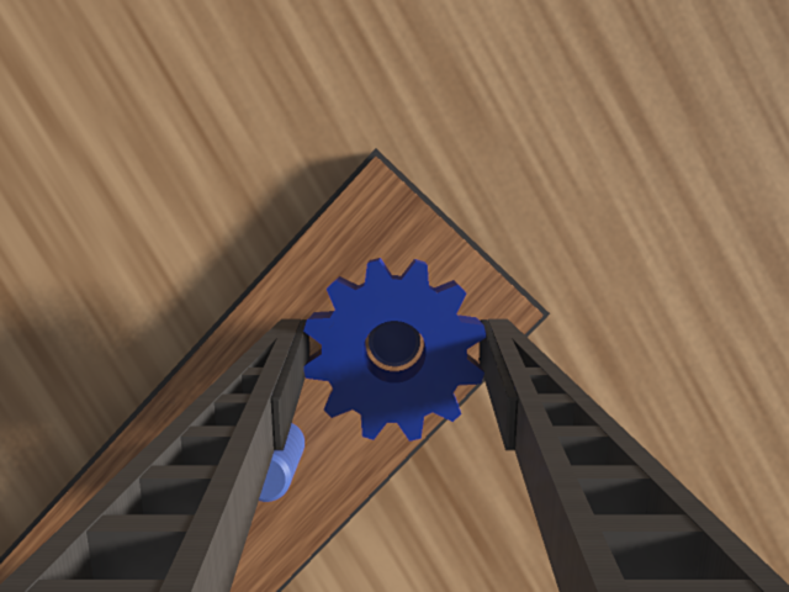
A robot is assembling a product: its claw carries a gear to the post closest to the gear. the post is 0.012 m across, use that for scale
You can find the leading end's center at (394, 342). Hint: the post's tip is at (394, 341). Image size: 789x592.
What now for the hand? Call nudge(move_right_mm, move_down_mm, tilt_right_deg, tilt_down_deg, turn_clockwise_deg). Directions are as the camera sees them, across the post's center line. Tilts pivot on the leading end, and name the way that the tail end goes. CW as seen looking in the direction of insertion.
nudge(0.0, 0.0, 0, 1, 0)

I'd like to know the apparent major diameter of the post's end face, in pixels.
43 px

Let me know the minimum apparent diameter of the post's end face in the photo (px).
42 px

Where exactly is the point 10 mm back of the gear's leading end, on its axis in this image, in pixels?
(394, 349)

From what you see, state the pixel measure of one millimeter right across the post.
4.4

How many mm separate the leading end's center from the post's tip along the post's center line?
Can't tell exactly from nearly end-on: probably 0 to 4 mm. A side view would help.

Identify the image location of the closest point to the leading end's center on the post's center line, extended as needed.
(394, 342)

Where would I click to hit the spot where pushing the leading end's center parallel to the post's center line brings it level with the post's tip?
(394, 341)

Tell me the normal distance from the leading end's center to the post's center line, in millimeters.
0.0 mm
